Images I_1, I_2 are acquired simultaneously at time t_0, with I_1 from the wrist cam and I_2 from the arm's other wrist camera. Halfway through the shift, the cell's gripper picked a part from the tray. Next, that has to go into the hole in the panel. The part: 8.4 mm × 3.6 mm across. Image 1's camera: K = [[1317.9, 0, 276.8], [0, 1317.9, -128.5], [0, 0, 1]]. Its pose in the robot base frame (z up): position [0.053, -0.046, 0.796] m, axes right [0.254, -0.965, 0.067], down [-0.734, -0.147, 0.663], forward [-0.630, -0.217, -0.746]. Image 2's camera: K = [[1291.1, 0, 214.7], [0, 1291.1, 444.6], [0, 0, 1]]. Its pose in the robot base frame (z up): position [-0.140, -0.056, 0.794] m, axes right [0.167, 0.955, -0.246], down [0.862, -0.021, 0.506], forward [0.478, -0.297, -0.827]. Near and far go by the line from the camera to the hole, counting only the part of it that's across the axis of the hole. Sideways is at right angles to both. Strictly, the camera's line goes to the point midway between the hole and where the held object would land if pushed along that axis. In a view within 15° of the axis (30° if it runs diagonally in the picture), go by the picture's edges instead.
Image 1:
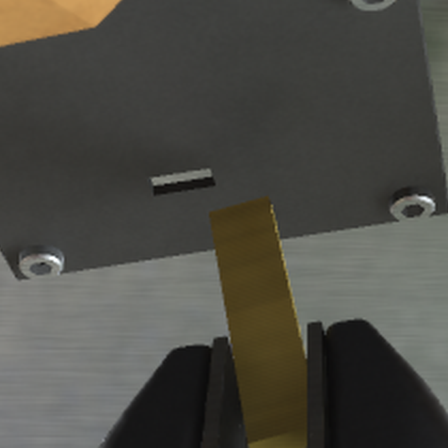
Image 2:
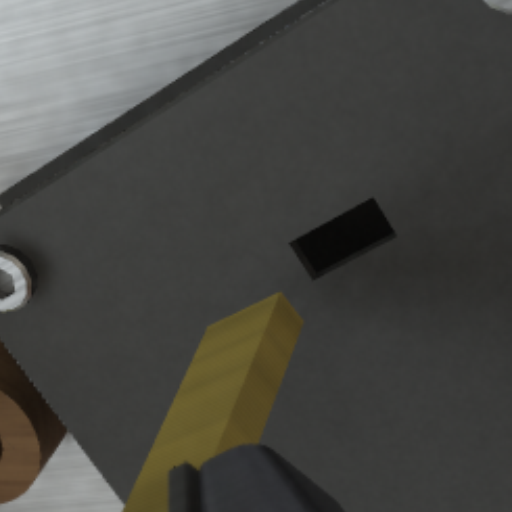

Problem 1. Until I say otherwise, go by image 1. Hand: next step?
Swing the part's rear end 6° left and 9° away from the camera, pivoting on its tip. Shift the part 8.1 mm left and 2.7 mm away from the camera. Then guide it straight in.
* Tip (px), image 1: [241, 212]
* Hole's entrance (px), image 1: [181, 182]
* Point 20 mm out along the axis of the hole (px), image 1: [183, 312]
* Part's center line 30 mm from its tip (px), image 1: [279, 403]
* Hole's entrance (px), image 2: [342, 239]
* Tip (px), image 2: [255, 323]
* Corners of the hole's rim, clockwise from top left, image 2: [288, 243], [373, 196], [397, 236], [312, 280]
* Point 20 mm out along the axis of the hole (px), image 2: [299, 336]
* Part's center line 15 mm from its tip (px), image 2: [209, 433]
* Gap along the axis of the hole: 7.3 mm
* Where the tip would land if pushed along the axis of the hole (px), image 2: [272, 290]
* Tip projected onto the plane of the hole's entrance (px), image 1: [239, 168]
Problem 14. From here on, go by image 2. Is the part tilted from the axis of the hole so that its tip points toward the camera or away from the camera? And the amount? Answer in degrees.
Toward, 11°
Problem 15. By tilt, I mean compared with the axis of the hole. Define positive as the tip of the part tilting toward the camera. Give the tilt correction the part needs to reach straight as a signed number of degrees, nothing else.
-11
